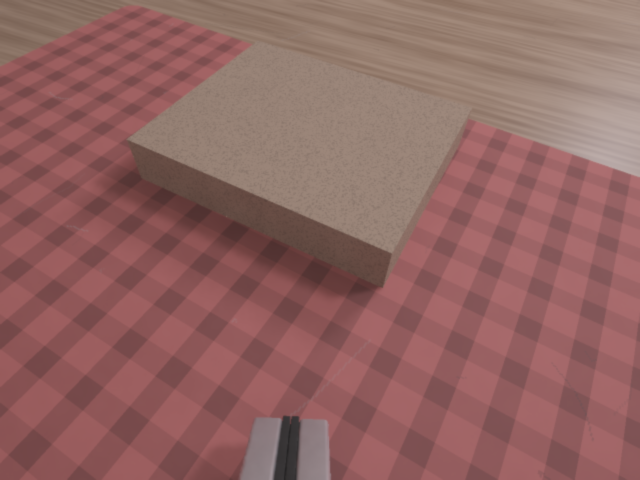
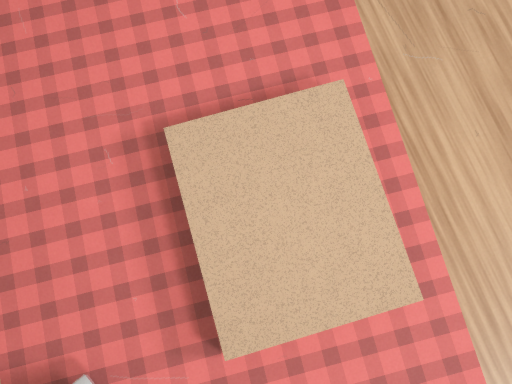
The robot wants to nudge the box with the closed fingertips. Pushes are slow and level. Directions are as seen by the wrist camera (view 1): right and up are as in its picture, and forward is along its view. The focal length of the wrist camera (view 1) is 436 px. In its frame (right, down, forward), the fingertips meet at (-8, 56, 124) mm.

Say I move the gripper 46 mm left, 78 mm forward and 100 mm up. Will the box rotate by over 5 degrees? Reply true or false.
true
